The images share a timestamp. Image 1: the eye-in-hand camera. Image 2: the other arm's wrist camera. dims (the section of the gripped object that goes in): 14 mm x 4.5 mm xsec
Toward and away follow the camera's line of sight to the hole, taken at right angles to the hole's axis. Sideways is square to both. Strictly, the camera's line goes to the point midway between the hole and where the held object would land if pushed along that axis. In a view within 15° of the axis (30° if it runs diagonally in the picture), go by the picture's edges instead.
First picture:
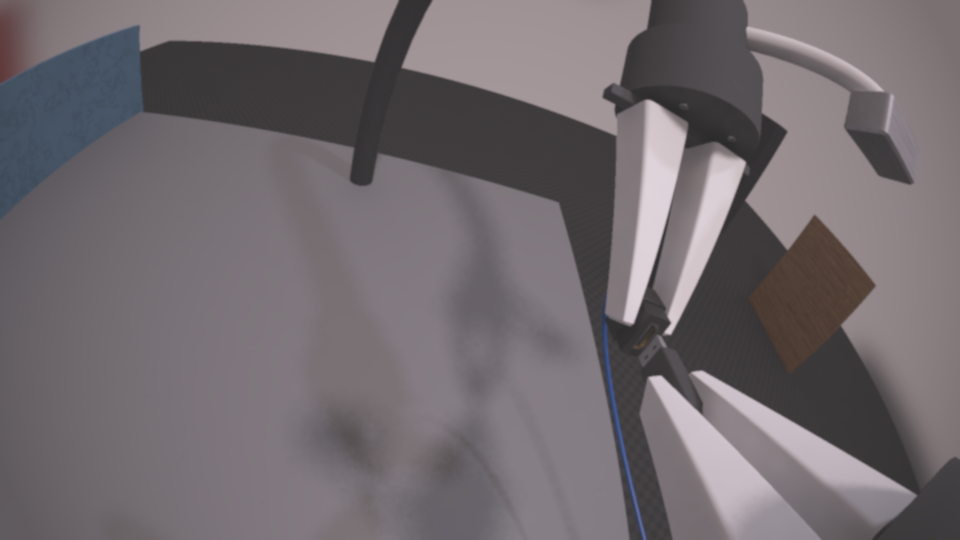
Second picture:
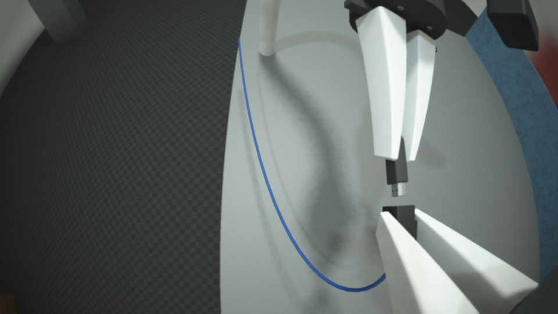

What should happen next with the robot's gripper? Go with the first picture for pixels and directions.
It's lined up and straight, so guide it straight in.
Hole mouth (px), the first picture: (646, 337)
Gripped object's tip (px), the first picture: (650, 346)
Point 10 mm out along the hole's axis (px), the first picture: (653, 352)
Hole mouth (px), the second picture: (397, 205)
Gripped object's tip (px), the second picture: (397, 196)
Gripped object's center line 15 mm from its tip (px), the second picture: (396, 174)
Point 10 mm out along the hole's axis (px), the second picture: (397, 191)
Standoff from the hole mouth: 0.006 m
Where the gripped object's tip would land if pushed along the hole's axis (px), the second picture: (398, 205)
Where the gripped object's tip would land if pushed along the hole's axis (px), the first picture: (646, 337)
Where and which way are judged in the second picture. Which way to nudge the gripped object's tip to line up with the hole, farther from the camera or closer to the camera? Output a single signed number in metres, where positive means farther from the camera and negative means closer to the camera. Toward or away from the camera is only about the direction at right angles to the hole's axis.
0.000
